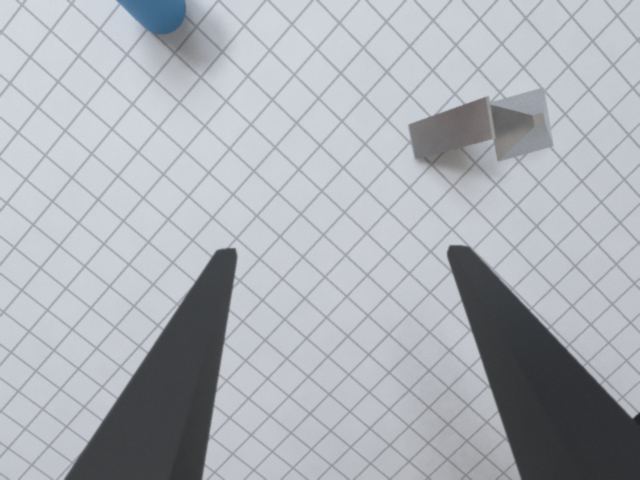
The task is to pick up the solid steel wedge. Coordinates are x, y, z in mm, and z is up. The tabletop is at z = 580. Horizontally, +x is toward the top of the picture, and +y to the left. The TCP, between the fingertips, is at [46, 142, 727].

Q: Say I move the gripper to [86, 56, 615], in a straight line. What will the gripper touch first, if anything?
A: Nothing

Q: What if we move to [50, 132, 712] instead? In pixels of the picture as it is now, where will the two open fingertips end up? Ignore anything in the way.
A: [275, 234] and [460, 232]

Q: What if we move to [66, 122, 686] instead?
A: [305, 188] and [460, 186]

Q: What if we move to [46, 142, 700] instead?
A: [251, 239] and [420, 237]

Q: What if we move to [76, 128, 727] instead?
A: [282, 152] and [501, 151]

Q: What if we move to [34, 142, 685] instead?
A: [258, 261] and [408, 258]

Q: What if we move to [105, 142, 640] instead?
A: [267, 114] and [389, 114]

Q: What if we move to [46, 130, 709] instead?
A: [280, 242] and [459, 240]
